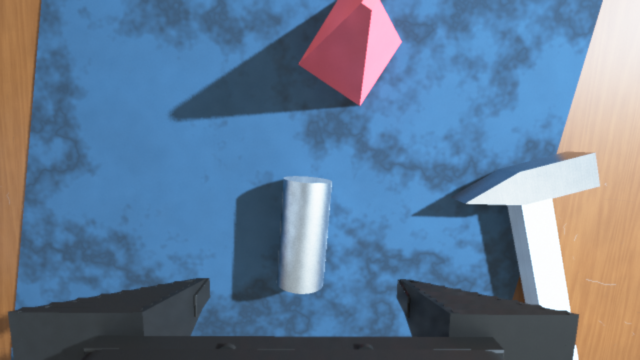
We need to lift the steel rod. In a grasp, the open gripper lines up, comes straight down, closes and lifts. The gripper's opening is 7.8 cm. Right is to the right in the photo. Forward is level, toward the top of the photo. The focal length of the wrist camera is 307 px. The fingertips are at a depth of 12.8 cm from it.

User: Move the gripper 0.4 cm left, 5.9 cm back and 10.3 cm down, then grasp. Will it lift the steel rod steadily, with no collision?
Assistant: No

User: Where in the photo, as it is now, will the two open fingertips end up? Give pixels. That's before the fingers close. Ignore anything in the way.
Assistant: [253, 296] and [354, 296]
